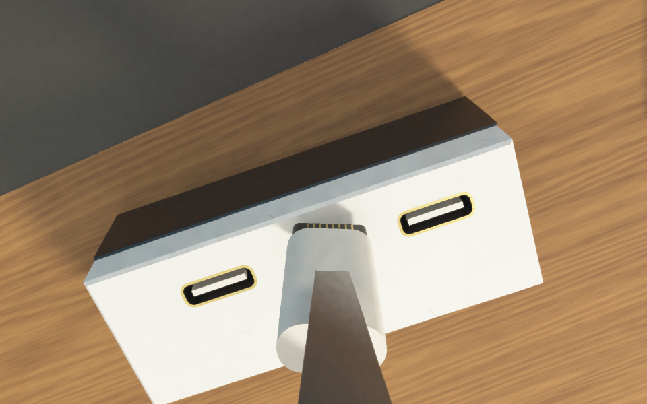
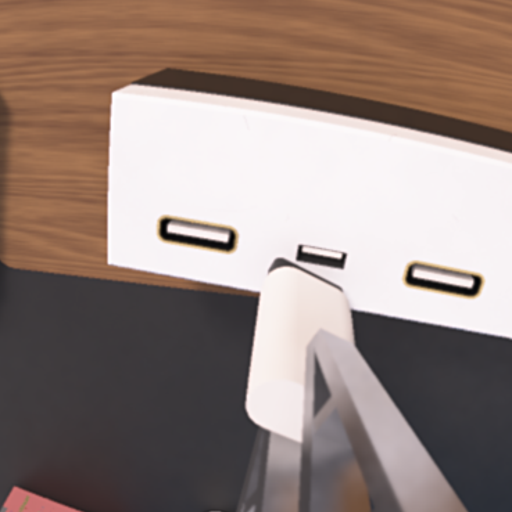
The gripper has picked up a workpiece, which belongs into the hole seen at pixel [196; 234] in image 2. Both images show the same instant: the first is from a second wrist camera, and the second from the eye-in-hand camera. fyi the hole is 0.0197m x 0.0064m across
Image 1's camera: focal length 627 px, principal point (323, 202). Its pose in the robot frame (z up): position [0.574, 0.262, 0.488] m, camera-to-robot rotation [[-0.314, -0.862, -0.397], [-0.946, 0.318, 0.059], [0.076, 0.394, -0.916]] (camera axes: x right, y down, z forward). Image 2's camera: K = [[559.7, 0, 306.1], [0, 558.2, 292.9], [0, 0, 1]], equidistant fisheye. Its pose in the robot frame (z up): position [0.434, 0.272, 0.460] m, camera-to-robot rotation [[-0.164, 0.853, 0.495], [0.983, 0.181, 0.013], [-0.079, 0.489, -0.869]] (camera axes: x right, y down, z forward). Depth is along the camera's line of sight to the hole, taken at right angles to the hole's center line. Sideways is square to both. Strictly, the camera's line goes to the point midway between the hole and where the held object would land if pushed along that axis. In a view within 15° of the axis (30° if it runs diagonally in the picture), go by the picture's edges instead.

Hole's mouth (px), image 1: (436, 214)
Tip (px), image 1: (329, 233)
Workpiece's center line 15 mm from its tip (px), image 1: (329, 262)
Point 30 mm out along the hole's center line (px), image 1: (468, 269)
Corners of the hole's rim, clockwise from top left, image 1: (398, 215), (468, 192), (474, 213), (404, 236)
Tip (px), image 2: (306, 281)
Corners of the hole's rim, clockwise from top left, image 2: (159, 216), (236, 229), (234, 252), (158, 239)
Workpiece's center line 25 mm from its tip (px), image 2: (305, 339)
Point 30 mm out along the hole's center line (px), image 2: (160, 293)
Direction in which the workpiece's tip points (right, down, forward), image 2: [0.00, -0.50, 0.86]
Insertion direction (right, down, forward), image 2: [0.08, -0.49, 0.87]
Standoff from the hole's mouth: 2.6 mm
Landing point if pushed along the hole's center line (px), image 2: (306, 276)
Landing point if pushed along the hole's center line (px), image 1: (328, 229)

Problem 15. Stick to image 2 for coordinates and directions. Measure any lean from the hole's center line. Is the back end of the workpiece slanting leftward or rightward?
It slants rightward.

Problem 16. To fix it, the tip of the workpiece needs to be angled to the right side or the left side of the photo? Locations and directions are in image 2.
It needs to be angled to the right side.

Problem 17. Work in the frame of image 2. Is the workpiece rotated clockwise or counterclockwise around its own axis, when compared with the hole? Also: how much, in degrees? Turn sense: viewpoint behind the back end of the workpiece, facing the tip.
Clockwise, 20 degrees

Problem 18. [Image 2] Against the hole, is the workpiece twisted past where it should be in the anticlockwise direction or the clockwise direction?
clockwise

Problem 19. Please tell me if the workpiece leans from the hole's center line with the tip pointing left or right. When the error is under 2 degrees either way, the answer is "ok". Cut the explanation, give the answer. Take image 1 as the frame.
Right
